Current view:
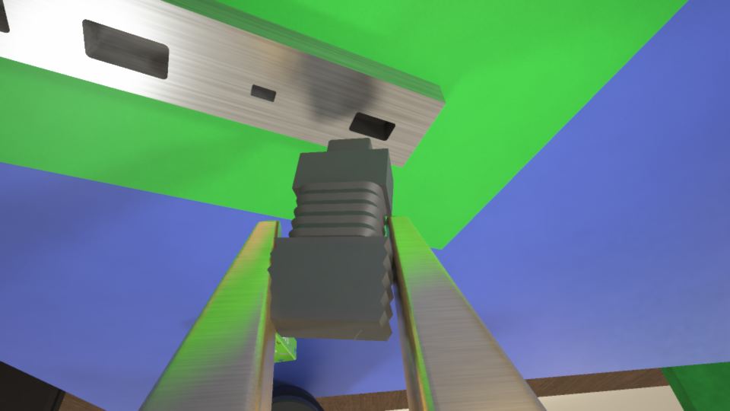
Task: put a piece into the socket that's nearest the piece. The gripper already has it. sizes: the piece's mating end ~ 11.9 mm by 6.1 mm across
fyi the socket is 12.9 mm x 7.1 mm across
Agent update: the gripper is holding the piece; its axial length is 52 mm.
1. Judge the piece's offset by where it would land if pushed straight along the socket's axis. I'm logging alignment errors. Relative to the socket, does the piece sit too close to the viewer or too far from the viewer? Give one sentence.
It sits too close to the viewer.
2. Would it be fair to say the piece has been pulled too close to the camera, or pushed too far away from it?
pulled
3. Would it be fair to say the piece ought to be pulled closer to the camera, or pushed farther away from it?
pushed
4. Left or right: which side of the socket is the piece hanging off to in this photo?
left
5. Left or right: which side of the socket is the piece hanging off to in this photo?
left
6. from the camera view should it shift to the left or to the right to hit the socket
to the right
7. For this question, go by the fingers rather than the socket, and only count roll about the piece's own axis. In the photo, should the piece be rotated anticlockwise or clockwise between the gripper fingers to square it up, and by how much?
It should be rotated 12° clockwise between the fingers.
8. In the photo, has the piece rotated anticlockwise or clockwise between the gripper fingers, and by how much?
It has rotated 12° anticlockwise between the fingers.
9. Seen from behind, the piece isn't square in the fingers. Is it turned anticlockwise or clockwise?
anticlockwise
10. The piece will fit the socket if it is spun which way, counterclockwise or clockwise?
clockwise
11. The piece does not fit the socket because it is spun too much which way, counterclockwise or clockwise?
counterclockwise
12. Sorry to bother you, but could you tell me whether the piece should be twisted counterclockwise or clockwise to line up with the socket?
Clockwise
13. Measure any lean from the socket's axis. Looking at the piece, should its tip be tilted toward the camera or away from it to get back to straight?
away
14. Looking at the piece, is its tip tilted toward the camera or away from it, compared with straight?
toward
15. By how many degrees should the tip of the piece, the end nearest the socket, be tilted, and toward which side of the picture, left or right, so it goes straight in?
10° to the left
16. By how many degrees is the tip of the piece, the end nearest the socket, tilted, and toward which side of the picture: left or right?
10° to the right
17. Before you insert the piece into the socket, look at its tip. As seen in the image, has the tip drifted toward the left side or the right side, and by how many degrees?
The right side, 10 degrees
